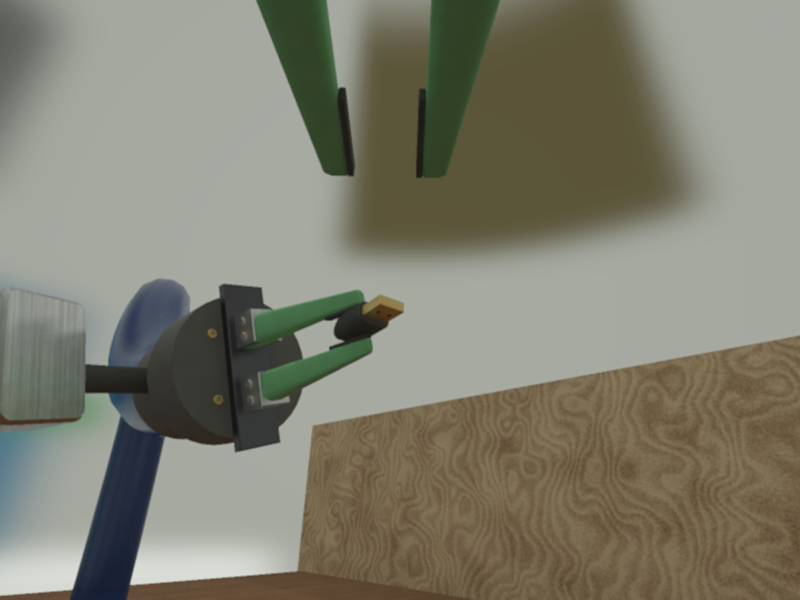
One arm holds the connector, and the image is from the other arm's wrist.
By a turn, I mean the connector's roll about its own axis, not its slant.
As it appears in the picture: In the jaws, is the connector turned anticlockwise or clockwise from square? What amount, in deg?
17° clockwise
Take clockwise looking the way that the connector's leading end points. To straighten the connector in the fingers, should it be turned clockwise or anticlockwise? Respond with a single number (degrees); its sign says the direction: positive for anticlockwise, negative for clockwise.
-17
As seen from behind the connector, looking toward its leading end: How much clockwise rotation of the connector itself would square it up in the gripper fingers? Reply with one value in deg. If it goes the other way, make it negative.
17
